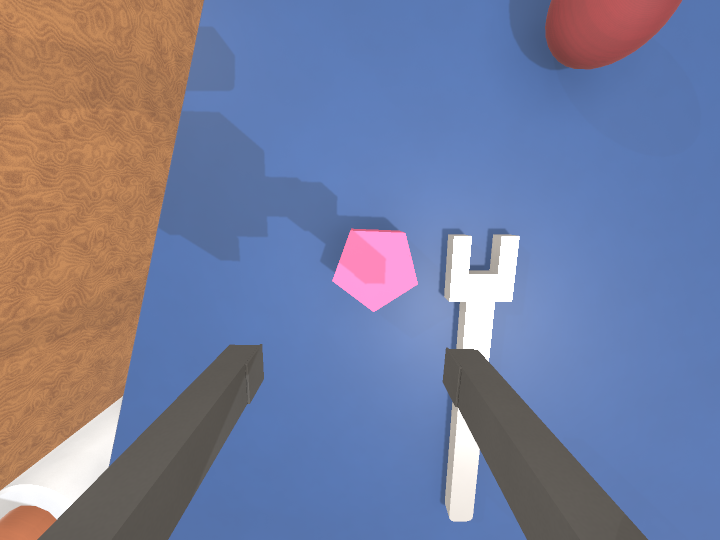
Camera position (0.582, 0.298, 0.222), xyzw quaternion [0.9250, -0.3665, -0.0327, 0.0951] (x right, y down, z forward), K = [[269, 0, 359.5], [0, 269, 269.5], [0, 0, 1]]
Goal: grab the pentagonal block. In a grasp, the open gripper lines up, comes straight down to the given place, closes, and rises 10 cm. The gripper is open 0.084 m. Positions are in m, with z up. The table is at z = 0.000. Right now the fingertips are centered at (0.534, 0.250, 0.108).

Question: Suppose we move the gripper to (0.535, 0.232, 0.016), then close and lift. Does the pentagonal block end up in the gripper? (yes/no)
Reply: no

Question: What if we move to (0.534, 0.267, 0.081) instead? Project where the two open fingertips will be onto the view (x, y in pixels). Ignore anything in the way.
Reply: (258, 315) and (409, 318)

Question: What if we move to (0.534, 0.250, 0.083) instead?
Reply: (279, 337) and (429, 339)

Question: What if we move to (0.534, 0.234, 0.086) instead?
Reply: (298, 359) and (449, 362)

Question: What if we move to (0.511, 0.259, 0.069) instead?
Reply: (248, 340) and (385, 343)
